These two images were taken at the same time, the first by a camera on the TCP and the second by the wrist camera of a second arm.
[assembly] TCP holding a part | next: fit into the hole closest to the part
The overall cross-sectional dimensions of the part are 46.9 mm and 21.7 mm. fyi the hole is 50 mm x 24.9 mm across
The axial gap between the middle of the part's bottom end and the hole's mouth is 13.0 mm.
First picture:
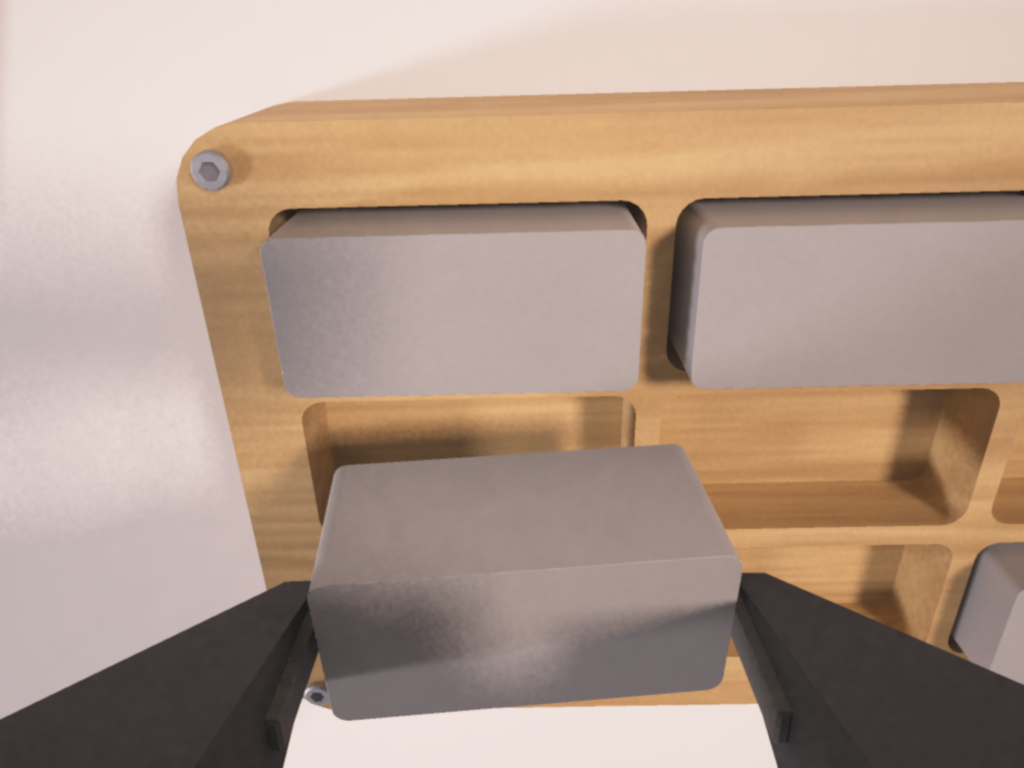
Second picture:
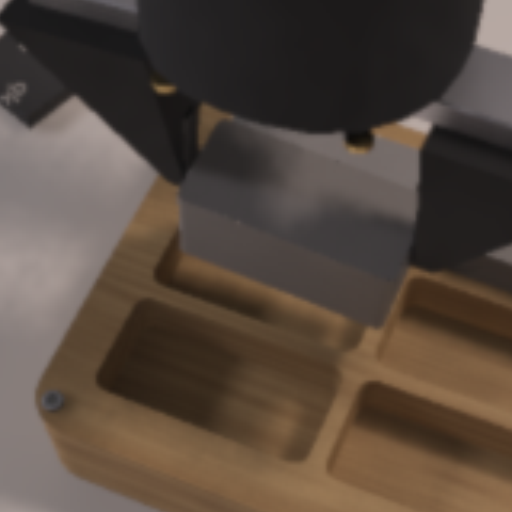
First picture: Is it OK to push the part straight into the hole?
Not yet. Swing the part's rear end 5° to the left and 2° nearer to the camera, pivoting on its leading end. Move the part 6.5 mm to the left. Then push it straight in.
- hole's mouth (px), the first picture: (471, 470)
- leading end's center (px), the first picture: (513, 518)
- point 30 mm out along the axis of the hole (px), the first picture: (459, 609)
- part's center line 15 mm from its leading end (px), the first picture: (524, 598)
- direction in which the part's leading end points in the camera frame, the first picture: [-0.08, -0.49, 0.87]
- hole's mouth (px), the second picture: (271, 273)
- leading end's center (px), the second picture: (298, 249)
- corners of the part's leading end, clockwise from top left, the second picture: (220, 172), (417, 249), (381, 331), (177, 250)
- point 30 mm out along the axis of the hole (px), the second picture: (268, 195)
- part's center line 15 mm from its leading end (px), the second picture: (302, 214)
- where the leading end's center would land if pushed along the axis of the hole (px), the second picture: (298, 281)
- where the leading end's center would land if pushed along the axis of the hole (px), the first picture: (513, 467)

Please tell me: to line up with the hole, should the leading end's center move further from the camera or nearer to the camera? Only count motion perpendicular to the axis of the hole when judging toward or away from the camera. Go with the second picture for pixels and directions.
further

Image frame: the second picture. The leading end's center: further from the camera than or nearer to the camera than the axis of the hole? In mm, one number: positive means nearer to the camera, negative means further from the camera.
2.4

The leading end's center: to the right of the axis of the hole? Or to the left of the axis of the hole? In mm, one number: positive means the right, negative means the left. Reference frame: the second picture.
6.1

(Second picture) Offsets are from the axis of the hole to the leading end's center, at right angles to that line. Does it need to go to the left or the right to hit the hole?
left
